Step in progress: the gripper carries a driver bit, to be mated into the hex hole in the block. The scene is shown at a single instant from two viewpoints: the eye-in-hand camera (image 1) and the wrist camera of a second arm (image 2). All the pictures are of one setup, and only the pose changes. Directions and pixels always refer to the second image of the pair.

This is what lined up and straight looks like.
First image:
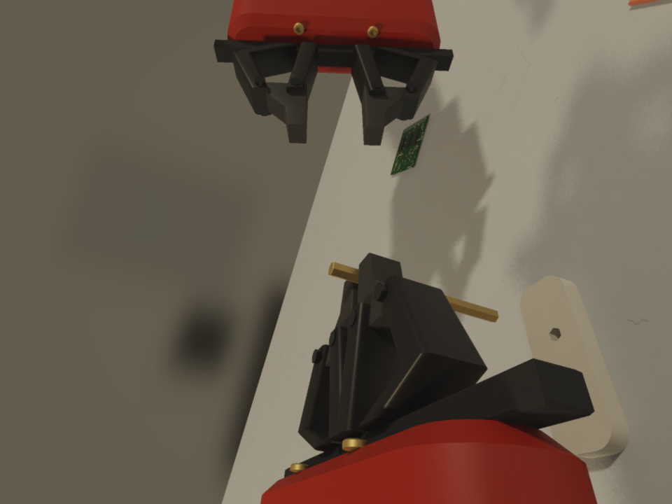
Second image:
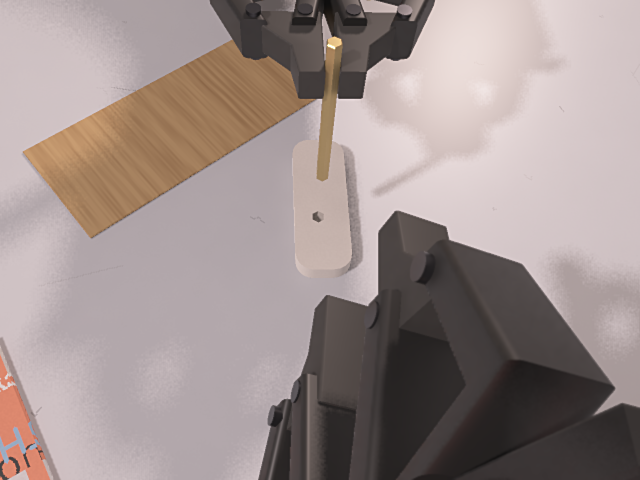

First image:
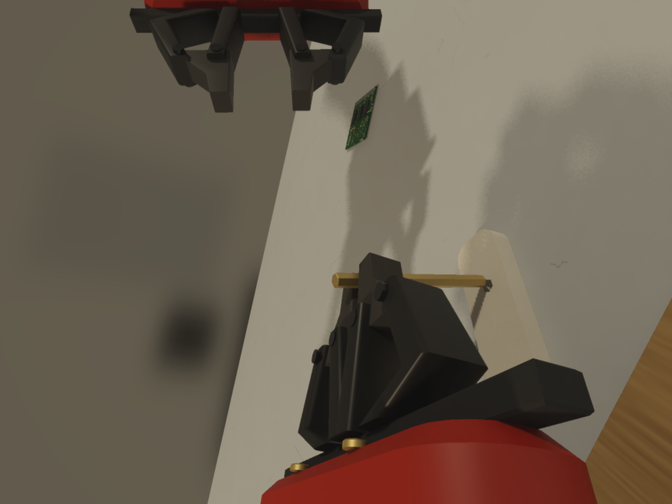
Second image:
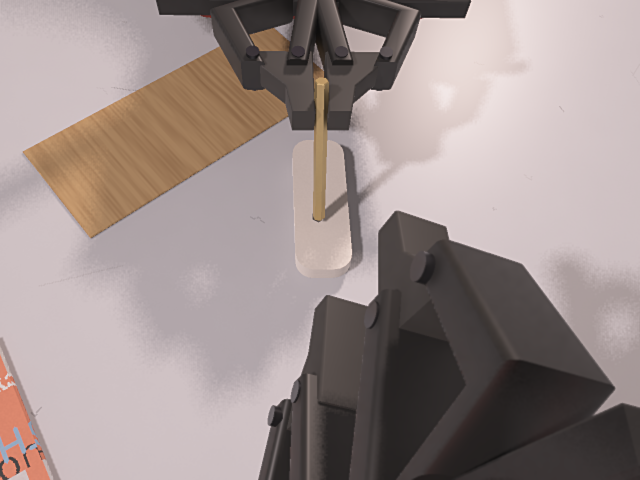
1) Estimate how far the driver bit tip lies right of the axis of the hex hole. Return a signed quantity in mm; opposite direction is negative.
0.3

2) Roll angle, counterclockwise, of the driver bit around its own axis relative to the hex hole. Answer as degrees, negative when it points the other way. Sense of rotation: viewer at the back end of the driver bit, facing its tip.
17

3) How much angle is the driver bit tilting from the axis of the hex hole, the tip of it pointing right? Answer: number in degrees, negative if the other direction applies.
3

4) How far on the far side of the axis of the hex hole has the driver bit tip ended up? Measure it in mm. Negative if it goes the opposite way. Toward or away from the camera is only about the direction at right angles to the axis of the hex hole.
-1.5
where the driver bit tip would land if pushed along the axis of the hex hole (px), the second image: (318,220)
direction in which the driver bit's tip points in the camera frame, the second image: [-0.02, 0.67, 0.74]
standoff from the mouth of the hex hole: 2.2 mm
